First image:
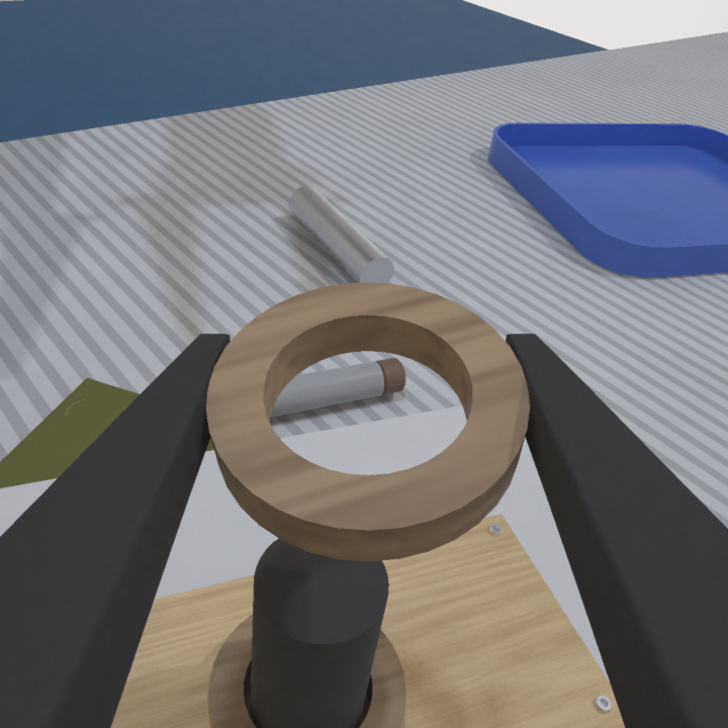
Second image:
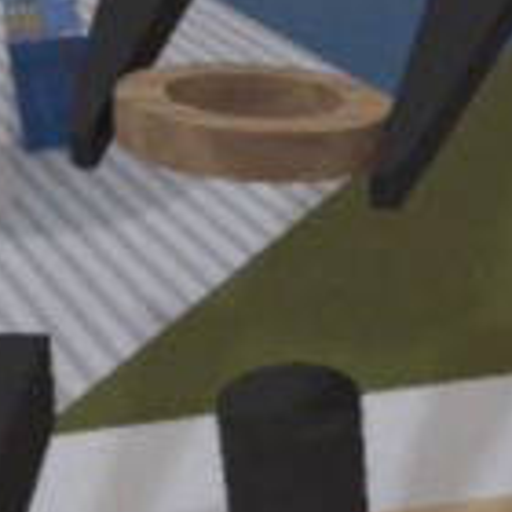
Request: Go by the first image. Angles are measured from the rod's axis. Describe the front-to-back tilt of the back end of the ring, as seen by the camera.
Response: Leaning toward the camera

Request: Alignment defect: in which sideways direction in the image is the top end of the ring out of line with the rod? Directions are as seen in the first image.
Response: Left

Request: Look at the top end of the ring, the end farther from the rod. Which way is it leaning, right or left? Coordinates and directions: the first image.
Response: Left

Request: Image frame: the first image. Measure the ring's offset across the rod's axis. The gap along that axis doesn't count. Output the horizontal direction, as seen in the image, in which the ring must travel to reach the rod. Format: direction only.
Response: left

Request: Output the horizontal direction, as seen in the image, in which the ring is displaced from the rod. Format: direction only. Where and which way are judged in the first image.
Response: right

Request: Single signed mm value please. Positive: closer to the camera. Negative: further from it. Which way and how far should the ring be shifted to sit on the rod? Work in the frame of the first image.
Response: -4.3
